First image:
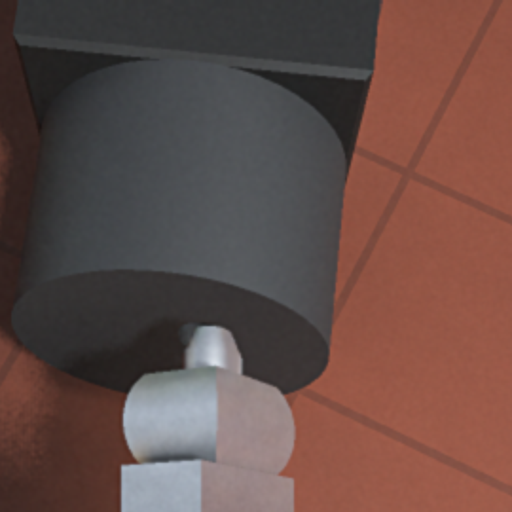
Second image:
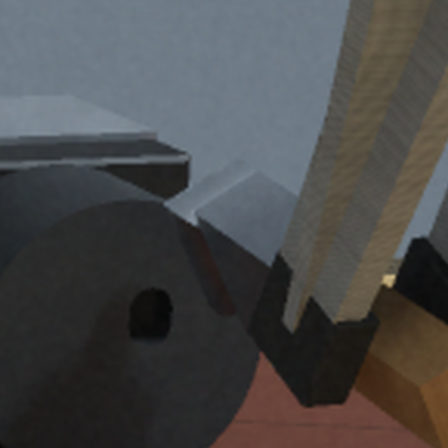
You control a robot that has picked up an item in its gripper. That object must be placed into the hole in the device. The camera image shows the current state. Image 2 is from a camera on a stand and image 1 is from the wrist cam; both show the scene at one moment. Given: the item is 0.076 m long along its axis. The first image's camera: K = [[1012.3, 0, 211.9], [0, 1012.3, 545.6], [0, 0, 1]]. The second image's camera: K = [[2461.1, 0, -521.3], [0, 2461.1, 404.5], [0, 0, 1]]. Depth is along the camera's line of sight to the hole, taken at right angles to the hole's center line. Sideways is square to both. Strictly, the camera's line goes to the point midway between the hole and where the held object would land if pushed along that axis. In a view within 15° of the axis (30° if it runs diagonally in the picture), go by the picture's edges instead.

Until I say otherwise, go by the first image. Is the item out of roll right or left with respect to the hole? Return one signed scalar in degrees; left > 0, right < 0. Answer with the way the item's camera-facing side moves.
31

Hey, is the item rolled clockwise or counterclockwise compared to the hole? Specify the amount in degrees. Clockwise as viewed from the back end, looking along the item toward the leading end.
31° counterclockwise

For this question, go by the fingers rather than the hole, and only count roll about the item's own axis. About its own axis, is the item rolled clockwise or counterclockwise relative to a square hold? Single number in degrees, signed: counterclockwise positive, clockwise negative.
31

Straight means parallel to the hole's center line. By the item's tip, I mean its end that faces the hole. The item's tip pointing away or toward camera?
toward

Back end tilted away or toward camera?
away

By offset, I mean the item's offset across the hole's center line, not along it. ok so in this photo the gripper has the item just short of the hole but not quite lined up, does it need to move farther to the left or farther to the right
farther to the left

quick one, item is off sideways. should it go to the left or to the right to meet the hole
to the left

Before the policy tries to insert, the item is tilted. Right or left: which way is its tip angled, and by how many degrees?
Left, 7 degrees

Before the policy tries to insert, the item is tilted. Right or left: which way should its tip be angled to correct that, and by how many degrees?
Right, 7 degrees

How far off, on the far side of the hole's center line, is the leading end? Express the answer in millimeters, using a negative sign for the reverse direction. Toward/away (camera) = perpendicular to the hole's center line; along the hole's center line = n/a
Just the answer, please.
-21

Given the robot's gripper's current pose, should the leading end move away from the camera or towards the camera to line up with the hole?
away
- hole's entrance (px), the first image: [202, 337]
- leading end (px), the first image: [212, 331]
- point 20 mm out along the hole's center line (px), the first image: [188, 456]
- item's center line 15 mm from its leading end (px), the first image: [212, 439]
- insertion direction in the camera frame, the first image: [0.11, -0.97, 0.21]
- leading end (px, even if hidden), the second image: [190, 209]
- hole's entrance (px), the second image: [150, 317]
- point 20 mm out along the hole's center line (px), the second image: [199, 346]
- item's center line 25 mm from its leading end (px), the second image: [269, 266]
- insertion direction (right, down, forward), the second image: [-0.15, -0.27, 0.95]
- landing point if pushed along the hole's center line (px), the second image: [170, 200]
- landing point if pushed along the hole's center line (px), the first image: [218, 278]
